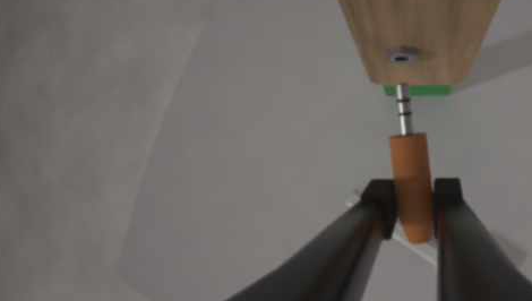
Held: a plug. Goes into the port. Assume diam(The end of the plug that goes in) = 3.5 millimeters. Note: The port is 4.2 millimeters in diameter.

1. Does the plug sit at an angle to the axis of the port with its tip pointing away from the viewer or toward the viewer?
Toward

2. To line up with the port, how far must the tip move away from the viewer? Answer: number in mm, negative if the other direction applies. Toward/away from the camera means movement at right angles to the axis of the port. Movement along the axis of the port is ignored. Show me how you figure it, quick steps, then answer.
Tip at (401, 82), port at (401, 58)
Gap along the axis ≈ 7.5 mm
Pushed straight in, it lands at (401, 55)
Its miss has a component of 2.8 px toward the viewer
Scale that way ≈ 1.18 px/mm
Offset = 2.8 / 1.18 = 2.4 mm
Final answer: +2.4

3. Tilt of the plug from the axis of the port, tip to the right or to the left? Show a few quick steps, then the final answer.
Tip at (401, 82)
30 mm back along its center line: (414, 193)
If it were straight, that would be at (402, 197)
The difference has a component of 11.7 px to the right
At about 3.79 px/mm, that's 11.7 / 3.79 = 3.1 mm
Its rear end leans asin(3.1 / 30) = 6° that way, so its tip points to the left
Final answer: Left
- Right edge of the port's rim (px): (409, 58)
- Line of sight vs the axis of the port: 71 degrees
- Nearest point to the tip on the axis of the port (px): (401, 85)
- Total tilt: 15 degrees
